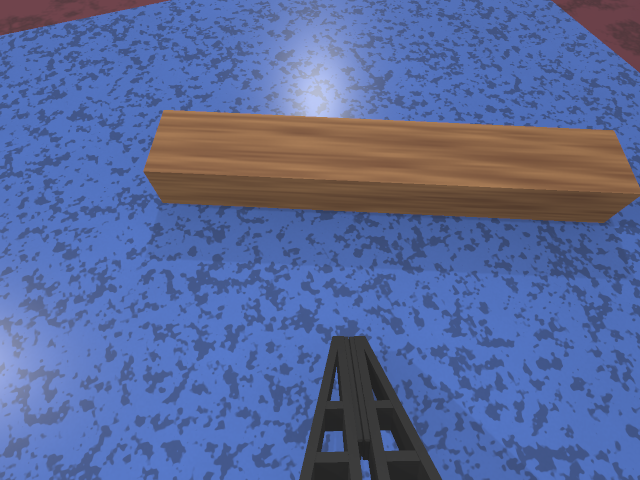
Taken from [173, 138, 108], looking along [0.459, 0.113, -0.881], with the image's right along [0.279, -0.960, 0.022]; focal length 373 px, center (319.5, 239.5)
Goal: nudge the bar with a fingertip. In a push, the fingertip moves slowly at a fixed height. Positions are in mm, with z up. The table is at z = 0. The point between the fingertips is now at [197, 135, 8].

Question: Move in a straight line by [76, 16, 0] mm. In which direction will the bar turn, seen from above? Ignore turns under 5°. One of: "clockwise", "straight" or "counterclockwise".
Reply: clockwise

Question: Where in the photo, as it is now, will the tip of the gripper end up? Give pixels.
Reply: [357, 128]
